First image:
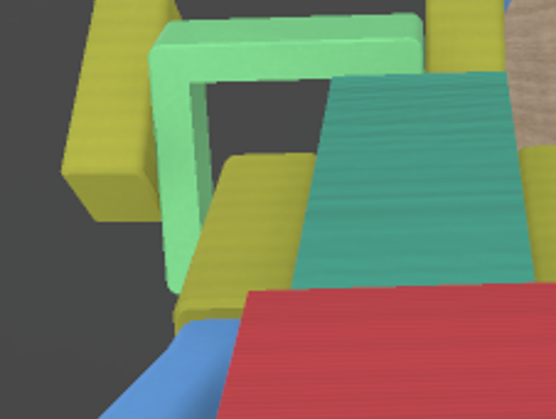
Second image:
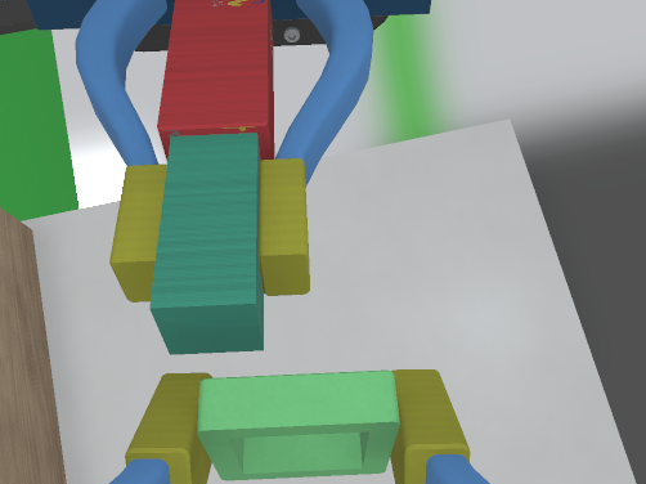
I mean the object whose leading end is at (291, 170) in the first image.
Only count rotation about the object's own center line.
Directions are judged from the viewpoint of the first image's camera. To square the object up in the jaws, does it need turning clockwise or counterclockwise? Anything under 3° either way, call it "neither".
neither
